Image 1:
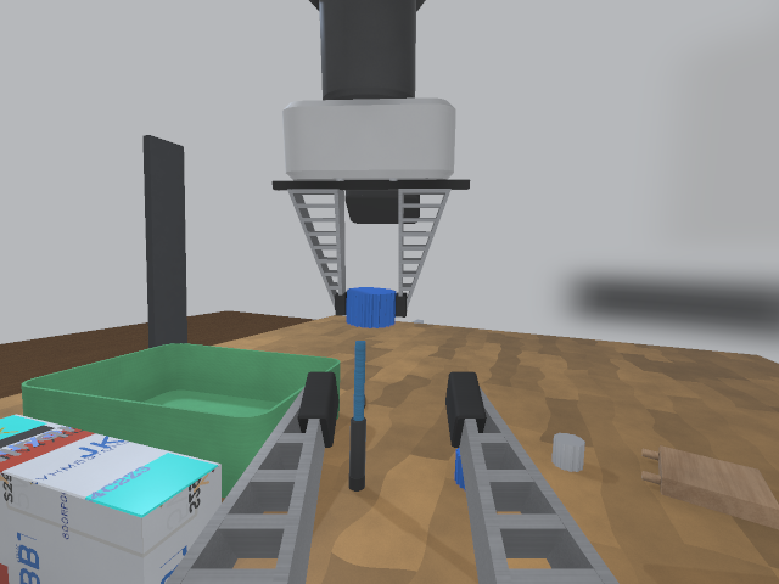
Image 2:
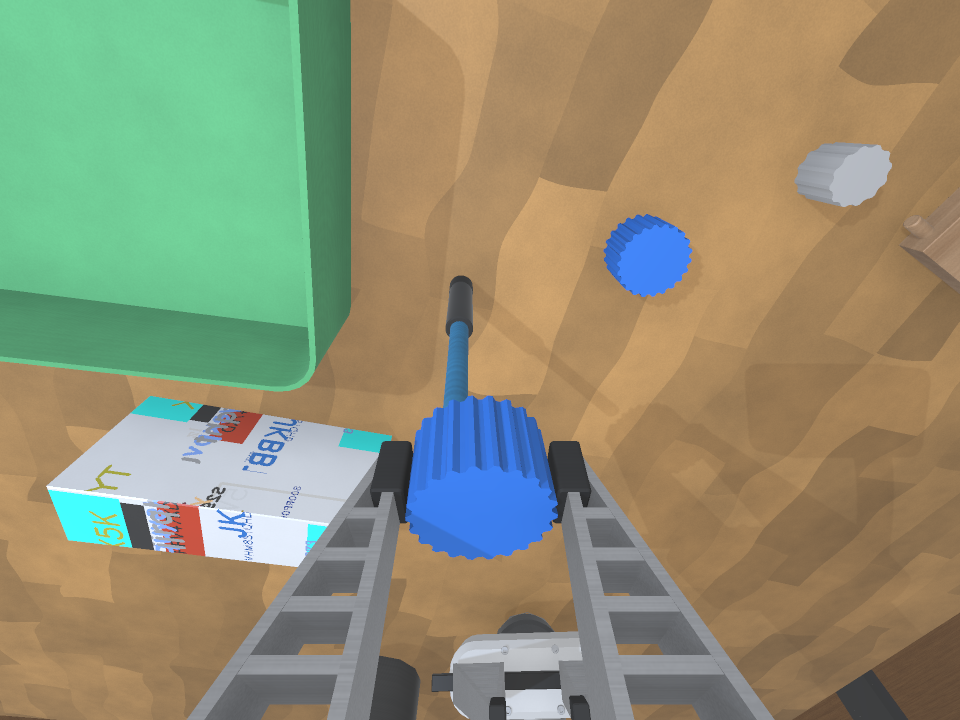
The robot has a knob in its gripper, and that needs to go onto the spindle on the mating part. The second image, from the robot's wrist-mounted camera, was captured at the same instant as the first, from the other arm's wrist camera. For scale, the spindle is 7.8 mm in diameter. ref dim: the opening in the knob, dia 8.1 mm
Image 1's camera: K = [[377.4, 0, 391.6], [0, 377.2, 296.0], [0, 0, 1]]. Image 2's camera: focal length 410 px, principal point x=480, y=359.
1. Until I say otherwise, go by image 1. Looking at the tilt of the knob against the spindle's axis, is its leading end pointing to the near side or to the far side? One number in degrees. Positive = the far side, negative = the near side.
4
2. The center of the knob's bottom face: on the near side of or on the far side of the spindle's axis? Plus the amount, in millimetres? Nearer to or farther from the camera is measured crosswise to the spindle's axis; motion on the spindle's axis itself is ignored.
near side, 0.9 mm
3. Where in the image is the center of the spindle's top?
x=360, y=341
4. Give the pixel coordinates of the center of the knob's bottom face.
x=370, y=322
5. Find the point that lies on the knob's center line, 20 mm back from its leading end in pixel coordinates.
x=371, y=295
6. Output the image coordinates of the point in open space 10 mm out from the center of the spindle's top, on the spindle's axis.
x=360, y=328
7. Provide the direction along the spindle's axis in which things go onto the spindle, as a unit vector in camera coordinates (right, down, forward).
[-0.03, 0.99, 0.10]
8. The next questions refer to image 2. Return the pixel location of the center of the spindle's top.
x=455, y=413
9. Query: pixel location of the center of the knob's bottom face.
x=478, y=444
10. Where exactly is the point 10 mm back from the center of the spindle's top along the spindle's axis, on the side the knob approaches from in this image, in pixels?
x=454, y=434
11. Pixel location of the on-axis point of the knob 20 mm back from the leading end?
x=481, y=506
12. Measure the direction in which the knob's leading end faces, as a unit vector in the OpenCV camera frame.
[-0.04, -0.56, 0.83]
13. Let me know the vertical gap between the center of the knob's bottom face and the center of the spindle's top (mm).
14.5 mm
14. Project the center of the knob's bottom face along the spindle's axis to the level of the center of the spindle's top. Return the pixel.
x=477, y=412
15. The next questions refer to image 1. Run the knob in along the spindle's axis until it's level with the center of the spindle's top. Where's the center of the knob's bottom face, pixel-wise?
x=370, y=341
